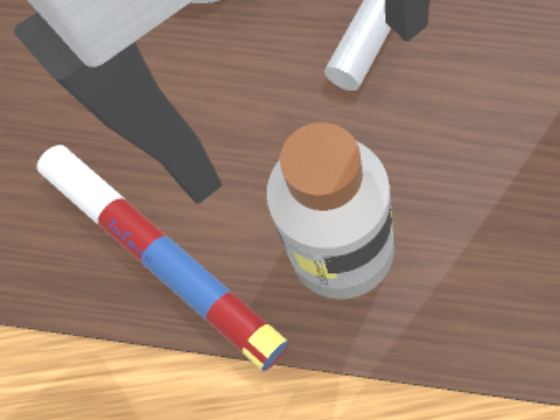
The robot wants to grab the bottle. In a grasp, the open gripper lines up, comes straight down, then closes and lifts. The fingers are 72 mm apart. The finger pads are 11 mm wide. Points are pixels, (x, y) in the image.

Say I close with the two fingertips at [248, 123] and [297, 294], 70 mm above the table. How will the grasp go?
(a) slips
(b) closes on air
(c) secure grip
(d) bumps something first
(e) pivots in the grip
a
